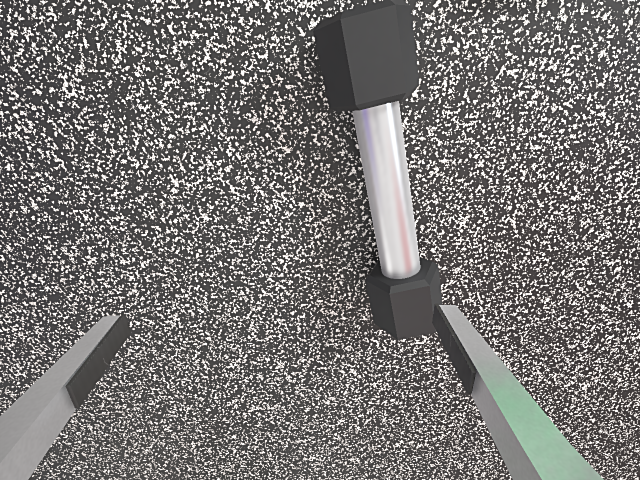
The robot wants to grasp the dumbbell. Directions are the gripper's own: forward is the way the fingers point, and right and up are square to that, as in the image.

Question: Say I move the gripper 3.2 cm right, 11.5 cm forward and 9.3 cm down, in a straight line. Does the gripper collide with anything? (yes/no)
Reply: yes

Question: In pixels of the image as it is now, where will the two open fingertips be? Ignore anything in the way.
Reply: [283, 326] and [411, 321]

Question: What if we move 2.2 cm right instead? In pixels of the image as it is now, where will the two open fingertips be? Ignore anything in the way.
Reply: [205, 320] and [507, 310]

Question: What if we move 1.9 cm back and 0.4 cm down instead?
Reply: [96, 383] and [455, 370]
